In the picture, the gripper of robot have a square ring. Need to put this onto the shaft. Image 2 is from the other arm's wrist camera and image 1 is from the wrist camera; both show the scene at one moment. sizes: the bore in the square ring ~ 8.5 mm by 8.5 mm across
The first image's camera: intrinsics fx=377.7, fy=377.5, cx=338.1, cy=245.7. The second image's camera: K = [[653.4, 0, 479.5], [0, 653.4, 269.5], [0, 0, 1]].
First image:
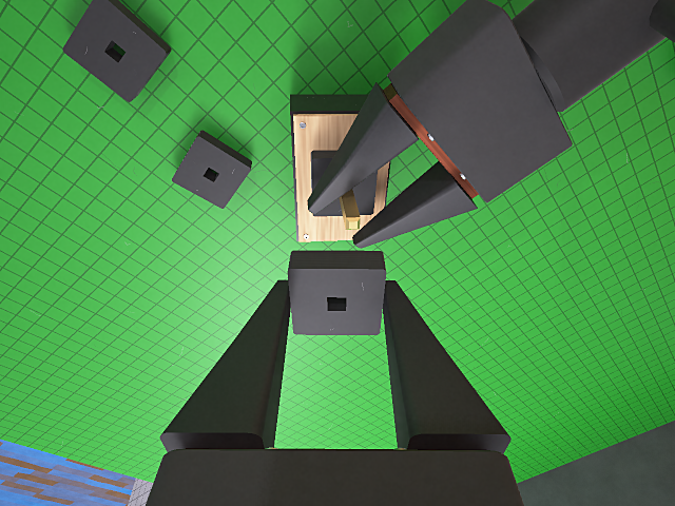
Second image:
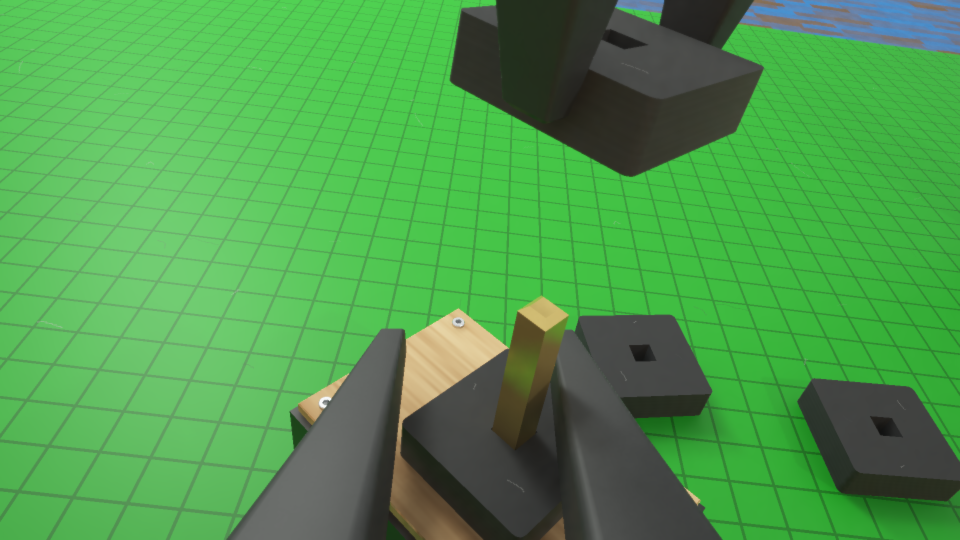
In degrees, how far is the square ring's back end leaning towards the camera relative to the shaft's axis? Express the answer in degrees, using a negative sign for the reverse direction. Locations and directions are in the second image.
-5.1
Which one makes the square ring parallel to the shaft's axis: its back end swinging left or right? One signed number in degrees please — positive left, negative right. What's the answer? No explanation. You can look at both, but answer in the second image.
3.0
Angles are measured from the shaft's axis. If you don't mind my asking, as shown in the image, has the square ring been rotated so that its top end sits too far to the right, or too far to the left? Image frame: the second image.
Its top end sits 3.0° too far to the right.
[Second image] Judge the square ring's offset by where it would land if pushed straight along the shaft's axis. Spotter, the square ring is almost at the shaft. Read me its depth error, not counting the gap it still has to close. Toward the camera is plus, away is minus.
-14.8 mm
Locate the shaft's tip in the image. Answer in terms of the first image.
[353, 225]
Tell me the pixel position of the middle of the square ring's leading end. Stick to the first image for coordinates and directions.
[336, 284]
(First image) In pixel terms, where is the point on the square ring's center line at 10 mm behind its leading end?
[336, 299]
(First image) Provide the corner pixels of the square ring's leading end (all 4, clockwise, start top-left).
[290, 249], [383, 250], [377, 315], [295, 314]
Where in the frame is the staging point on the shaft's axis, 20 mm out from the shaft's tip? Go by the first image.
[358, 246]
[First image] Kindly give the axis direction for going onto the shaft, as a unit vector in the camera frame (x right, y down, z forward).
[-0.10, -0.59, 0.80]
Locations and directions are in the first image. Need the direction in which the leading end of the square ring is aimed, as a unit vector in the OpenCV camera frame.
[0.00, -0.59, 0.80]
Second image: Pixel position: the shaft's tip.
[544, 307]
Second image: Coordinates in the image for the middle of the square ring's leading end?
[596, 107]
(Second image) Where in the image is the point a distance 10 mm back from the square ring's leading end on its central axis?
[612, 55]
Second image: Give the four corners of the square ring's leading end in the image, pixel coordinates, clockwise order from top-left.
[444, 80], [573, 57], [738, 131], [629, 180]
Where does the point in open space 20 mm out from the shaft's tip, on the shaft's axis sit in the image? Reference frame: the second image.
[563, 232]
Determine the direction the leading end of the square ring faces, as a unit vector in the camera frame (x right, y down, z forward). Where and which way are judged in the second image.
[-0.19, 0.80, 0.57]
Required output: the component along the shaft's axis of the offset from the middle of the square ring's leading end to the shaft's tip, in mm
39.5
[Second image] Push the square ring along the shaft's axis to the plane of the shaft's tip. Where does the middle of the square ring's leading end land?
[556, 265]
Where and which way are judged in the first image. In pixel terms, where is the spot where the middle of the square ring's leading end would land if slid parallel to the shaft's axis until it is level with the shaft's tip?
[329, 237]
